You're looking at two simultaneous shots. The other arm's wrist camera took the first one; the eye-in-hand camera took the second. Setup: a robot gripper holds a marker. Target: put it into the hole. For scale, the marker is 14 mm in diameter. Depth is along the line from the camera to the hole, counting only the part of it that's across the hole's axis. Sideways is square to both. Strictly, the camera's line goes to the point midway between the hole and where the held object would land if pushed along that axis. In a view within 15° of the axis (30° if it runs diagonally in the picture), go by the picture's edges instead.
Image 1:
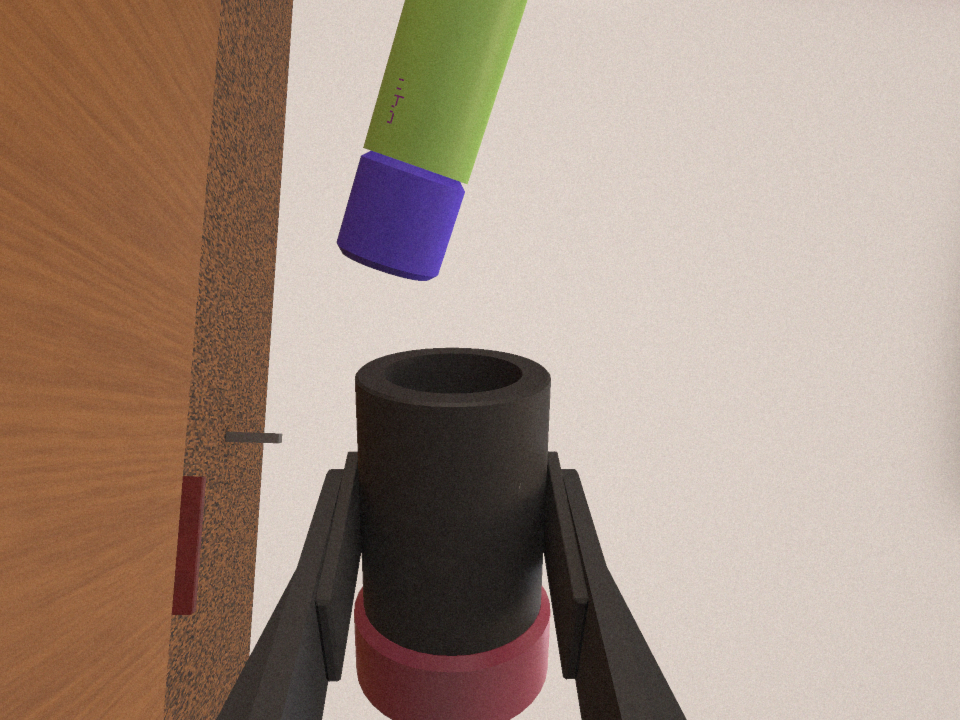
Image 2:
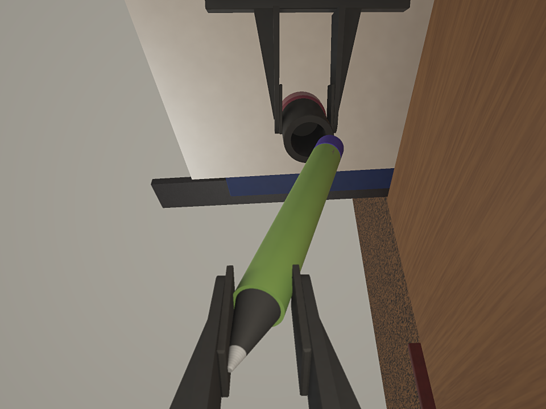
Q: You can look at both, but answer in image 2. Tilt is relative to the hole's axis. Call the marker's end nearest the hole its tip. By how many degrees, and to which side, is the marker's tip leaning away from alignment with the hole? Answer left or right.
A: 17 degrees, right
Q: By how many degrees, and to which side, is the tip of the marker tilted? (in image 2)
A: 17° to the right
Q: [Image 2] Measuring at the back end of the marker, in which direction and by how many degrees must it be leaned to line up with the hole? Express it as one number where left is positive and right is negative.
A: -17°
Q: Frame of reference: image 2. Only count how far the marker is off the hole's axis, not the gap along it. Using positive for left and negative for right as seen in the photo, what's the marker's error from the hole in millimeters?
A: -8.7 mm
